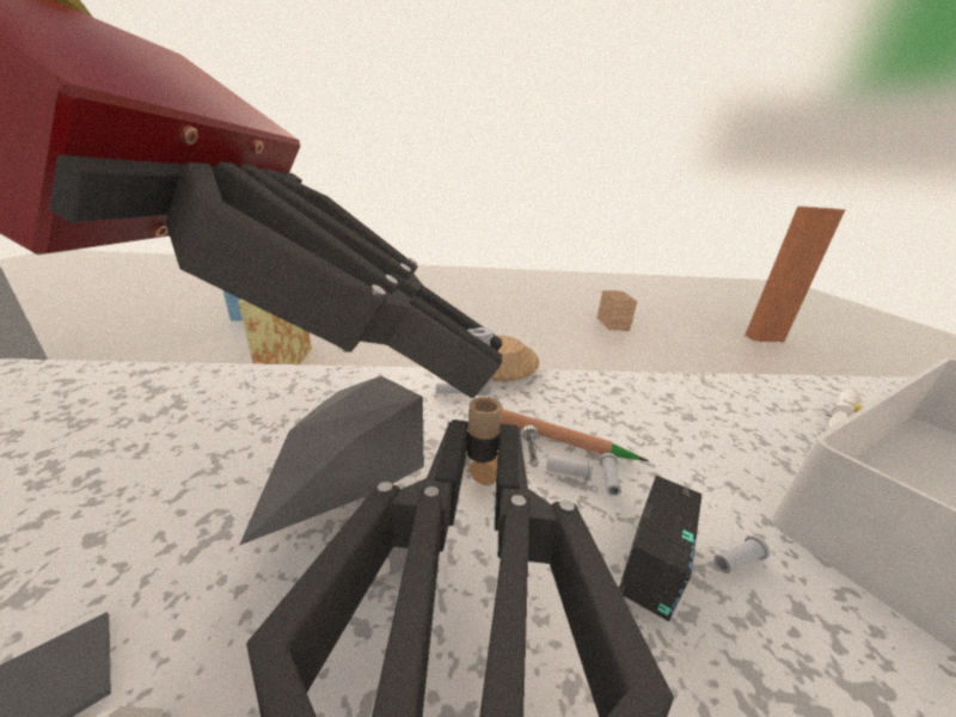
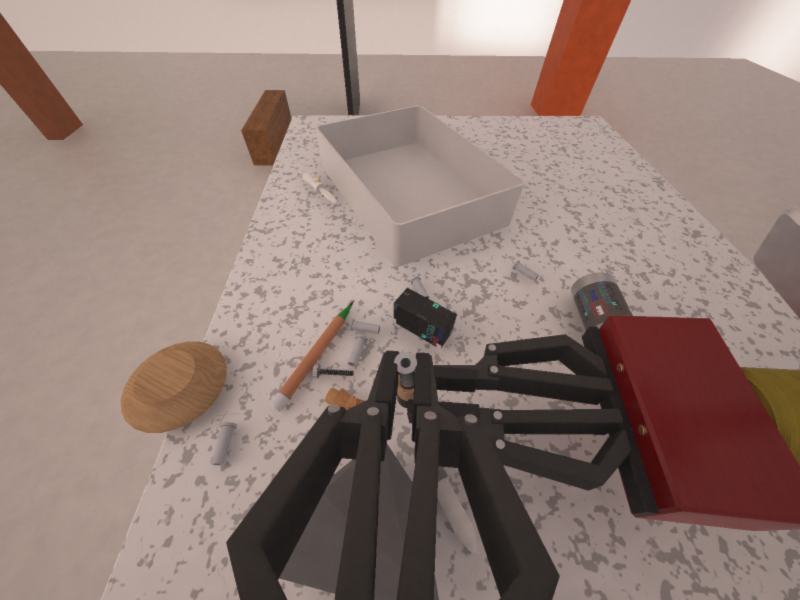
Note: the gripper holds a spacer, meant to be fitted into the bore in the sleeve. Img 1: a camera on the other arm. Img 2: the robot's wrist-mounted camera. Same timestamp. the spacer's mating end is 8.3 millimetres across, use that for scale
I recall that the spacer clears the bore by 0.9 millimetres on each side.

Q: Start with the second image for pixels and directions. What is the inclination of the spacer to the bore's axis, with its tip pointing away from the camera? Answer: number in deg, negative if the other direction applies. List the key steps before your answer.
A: If it were straight, the spacer would be seen about 24° from end-on
It's seen about 18° from end-on
Its rear end leans 24 - 18 = 6° nearer to the camera, so its tip points further from the camera
So: 6

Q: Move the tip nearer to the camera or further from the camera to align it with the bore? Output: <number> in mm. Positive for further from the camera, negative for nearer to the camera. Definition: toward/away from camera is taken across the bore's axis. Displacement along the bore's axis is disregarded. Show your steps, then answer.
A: The second image: tip at (408, 379), bore at (408, 380)
The first image: tip at (482, 391), bore at (485, 404)
Let g be the gap along the axis, d the offset away from the second image's camera, and s the offset to the right in the second image
s ≈ -0.5 mm
In the second image it looks 0.6 mm out along the axis: 0.4 g + 0.92 d = 0.6
In the first image it looks 5.3 mm out along the axis: 0.85 g + 0.02 d - 0.52 s = 5.3
Solving: g = 6.0 mm, d = -1.9 mm
So: 1.9

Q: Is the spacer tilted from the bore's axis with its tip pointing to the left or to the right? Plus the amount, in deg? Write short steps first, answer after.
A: Tip at (408, 379)
20 mm back along its center line: (406, 367)
If it were straight, that would be at (408, 363)
The difference has a component of 2.0 px to the left
At about 1.95 px/mm, that's 2.0 / 1.95 = 1.0 mm
Its rear end leans asin(1.0 / 20) = 3° that way, so its tip points to the right
So: Right, 3°
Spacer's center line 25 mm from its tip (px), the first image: (479, 336)
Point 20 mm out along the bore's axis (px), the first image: (489, 363)
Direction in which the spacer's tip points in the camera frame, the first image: [0.05, 0.93, 0.37]
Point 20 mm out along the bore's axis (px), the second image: (409, 365)
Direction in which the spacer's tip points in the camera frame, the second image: [0.07, 0.53, 0.85]
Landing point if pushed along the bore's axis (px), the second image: (407, 384)
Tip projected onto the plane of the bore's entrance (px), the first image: (481, 403)
